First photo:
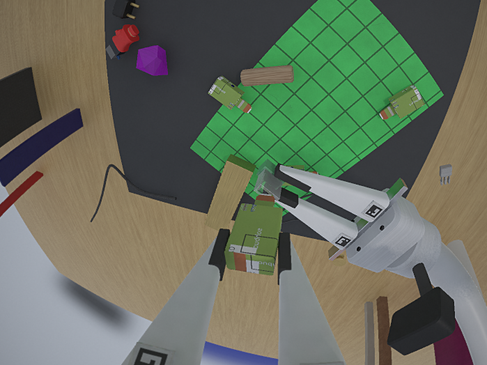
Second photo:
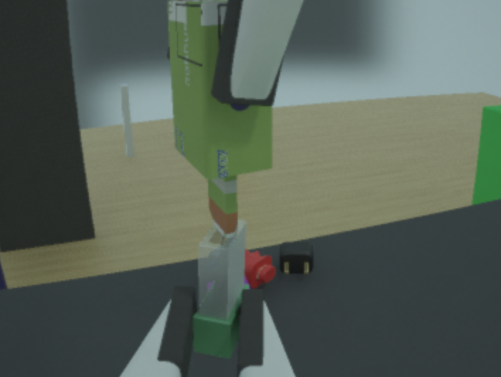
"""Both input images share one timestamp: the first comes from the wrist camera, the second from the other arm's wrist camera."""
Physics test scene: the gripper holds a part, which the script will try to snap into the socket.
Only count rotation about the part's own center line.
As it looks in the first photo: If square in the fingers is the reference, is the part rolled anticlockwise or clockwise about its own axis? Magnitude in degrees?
0°
